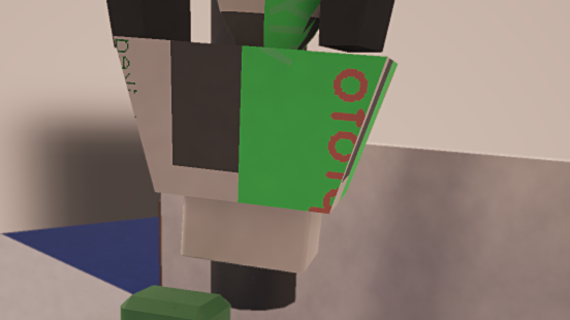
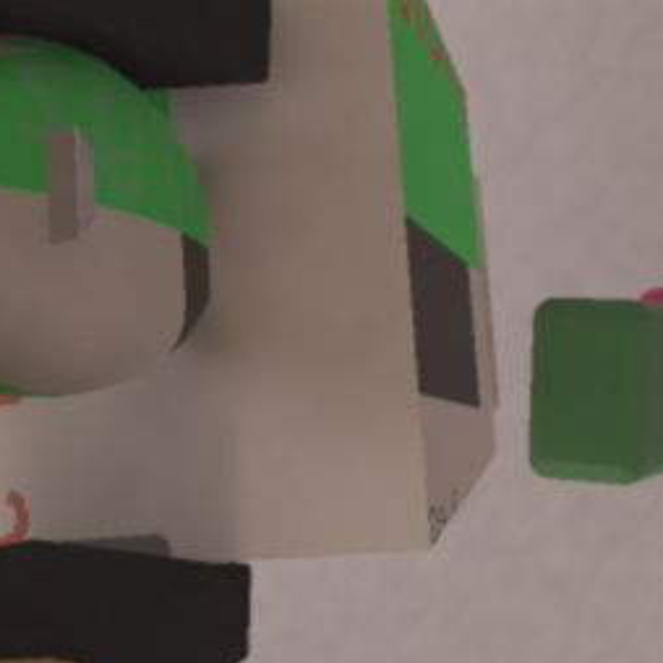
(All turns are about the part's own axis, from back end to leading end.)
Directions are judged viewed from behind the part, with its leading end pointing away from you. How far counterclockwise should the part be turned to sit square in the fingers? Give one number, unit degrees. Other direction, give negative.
-9.1
